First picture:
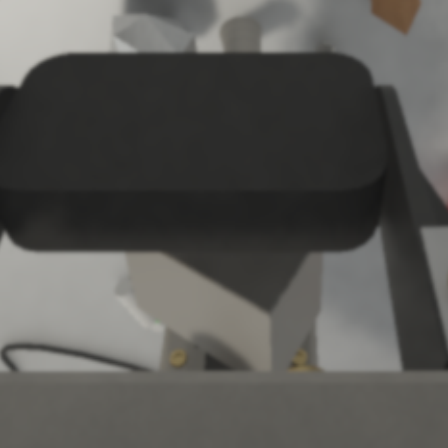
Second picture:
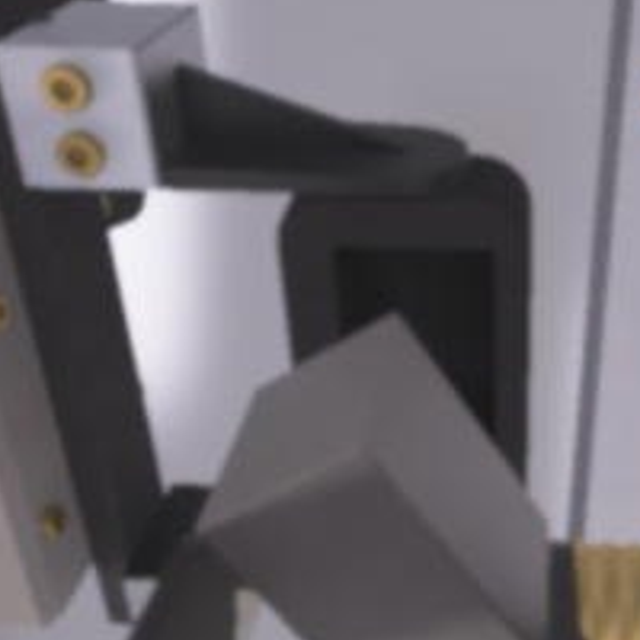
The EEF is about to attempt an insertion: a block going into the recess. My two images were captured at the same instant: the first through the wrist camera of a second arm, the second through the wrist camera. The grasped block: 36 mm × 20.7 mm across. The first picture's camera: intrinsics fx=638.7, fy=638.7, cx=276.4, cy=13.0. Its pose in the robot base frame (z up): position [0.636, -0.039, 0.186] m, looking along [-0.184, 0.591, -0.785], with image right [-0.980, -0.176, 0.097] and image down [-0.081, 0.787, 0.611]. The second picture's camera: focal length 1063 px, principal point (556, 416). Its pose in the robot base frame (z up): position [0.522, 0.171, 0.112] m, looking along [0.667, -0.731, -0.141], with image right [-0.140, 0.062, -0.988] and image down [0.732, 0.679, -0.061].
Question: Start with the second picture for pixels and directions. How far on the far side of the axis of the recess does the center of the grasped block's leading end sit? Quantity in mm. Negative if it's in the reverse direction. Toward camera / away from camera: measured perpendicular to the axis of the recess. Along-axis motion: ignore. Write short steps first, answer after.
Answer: The second picture: leading end at (409, 456), recess at (419, 369)
The first picture: leading end at (220, 229), recess at (232, 171)
Let g be the gap along the axis, d the offset away from the second picture's camera, and s the offset to the right in the second picture
s ≈ 0.7 mm
In the second picture it looks 11.2 mm out along the axis: 0.51 g + 0.86 d = 11.2
In the first picture it looks 11.2 mm out along the axis: 0.67 g + 0.06 d - 0.74 s = 11.2
Solving: g = 17.2 mm, d = 2.8 mm
=> 2.8
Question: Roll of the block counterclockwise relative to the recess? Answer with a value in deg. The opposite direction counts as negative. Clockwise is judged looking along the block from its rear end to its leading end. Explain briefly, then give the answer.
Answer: Across its leading end, its midline runs from (343, 489) to (477, 421)
Matched to the recess, that would run from (328, 455) to (489, 457)
So it's rolled about 32° counterclockwise
=> 32
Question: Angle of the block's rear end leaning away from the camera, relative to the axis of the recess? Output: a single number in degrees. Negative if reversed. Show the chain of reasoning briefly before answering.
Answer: If it were straight, the block would be seen about 35° from end-on
It's seen about 35° from end-on
Its rear end leans 35 - 35 = 0°
=> 0
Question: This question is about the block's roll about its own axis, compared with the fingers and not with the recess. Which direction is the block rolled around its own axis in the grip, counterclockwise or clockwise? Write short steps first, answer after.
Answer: Across its leading end, its midline runs from (343, 489) to (477, 421)
Square in the fingers, that would run from (328, 455) to (489, 457)
So it's rolled about 32° counterclockwise
=> counterclockwise
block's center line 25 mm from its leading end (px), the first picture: (227, 301)
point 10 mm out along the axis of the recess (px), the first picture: (234, 206)
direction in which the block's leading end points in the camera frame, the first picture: [-0.01, -0.83, -0.56]
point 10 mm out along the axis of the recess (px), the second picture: (412, 407)
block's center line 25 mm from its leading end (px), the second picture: (386, 585)
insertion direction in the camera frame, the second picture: [-0.02, -0.54, 0.84]
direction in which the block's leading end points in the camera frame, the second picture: [-0.02, -0.53, 0.85]
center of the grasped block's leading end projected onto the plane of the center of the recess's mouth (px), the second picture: (421, 387)
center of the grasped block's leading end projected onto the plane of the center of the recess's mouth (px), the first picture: (216, 170)
